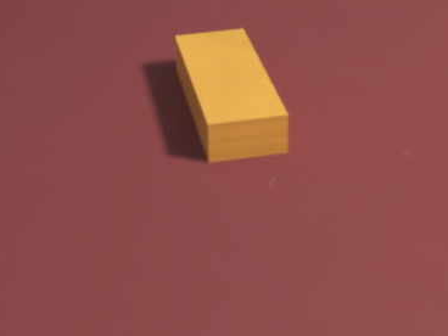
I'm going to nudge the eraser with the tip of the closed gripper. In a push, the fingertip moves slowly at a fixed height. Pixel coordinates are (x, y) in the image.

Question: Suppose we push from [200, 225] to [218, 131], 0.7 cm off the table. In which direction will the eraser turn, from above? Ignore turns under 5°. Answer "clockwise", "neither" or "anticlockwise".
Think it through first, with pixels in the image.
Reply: In the image, it goes mostly up.
The center of mass is at [227, 90].
The push's line passes through the center of mass.
Pushing up, through the center of mass, slides it with almost no turn.
Answer: neither
